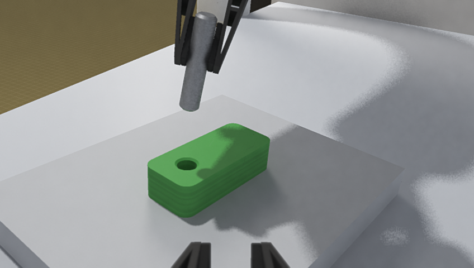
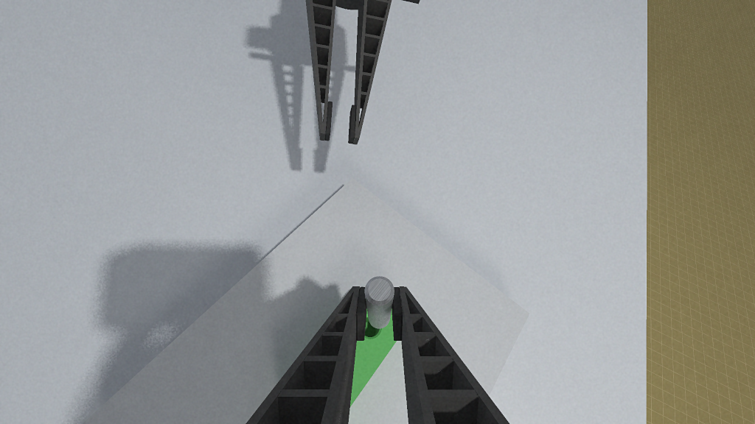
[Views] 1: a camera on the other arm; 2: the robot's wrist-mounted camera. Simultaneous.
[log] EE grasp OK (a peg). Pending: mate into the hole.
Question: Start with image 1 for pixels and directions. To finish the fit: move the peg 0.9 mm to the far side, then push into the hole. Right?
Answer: No. That move goes the wrong way. Tilt the peg's back end 9 degrees left, pivoting on its bottom. Move the peg 0.9 mm to the near side. Then push it straight in.
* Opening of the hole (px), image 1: (186, 163)
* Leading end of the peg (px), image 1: (188, 108)
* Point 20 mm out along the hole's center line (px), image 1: (188, 123)
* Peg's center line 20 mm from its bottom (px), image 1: (197, 63)
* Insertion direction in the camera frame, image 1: [-0.08, 0.88, 0.47]
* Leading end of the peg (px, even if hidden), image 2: (379, 317)
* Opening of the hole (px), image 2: (370, 326)
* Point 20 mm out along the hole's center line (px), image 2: (376, 318)
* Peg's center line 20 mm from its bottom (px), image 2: (379, 305)
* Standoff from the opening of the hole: 26.8 mm
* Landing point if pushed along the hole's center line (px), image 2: (370, 328)
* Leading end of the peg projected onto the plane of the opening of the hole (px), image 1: (187, 162)
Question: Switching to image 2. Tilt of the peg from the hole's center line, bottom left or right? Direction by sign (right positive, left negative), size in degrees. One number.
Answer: 9
